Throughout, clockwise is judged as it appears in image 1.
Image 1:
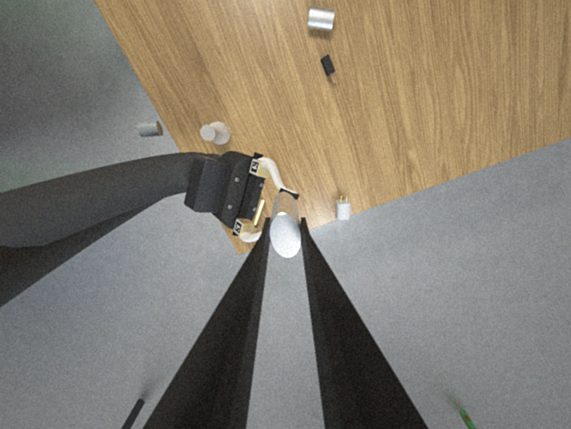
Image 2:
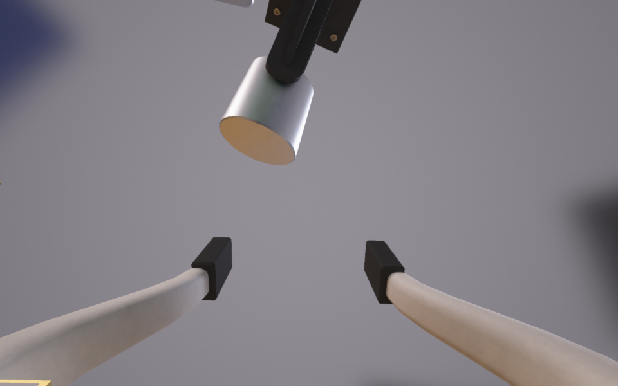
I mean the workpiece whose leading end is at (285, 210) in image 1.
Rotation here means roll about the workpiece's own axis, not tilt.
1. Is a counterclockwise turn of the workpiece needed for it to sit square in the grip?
No
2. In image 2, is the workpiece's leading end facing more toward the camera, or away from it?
Toward
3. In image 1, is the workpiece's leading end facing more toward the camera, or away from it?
Away
